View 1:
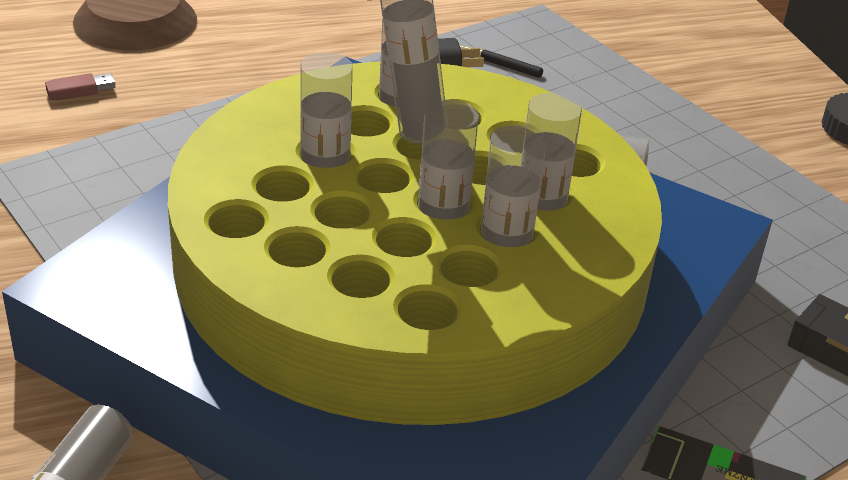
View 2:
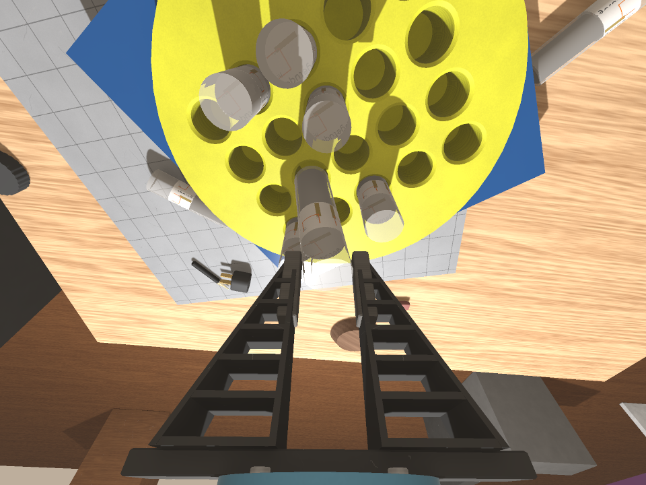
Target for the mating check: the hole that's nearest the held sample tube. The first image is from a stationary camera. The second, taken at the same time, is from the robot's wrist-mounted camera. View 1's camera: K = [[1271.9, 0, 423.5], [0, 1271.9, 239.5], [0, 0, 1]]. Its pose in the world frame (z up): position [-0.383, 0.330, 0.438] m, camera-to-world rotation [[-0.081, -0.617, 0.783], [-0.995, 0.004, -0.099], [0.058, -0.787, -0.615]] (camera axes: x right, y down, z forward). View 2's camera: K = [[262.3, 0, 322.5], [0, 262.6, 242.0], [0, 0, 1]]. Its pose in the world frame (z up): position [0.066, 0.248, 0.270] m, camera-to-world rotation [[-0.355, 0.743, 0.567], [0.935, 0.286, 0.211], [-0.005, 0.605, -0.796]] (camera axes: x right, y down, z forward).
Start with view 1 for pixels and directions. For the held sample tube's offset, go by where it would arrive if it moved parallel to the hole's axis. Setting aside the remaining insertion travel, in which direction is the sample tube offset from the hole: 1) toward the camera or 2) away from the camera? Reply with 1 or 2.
1
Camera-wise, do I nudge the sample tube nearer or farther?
farther
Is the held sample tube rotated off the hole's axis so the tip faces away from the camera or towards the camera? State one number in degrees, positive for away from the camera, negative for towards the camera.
-3
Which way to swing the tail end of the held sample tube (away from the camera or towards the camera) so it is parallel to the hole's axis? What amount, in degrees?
3° towards
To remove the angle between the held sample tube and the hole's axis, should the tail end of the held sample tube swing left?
no
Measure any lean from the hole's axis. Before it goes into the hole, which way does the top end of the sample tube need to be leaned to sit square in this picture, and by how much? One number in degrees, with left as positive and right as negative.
-10°
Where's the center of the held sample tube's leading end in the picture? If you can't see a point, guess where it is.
[424, 131]
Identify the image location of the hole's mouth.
[422, 143]
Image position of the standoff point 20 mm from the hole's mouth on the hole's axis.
[424, 109]
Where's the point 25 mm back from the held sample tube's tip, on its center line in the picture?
[418, 87]
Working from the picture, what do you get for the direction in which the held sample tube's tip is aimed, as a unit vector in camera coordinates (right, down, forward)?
[0.12, 0.81, 0.57]
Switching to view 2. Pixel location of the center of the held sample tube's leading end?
[311, 180]
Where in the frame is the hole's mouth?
[311, 178]
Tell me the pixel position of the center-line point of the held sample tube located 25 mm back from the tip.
[315, 200]
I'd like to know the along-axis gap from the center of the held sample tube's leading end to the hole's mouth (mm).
8.4
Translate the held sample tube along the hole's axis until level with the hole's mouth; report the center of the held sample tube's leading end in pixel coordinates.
[311, 175]
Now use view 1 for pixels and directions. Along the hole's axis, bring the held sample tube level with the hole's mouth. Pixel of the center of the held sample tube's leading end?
[423, 146]
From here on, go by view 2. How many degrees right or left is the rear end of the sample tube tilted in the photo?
8° right.
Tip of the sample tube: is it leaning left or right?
Left.
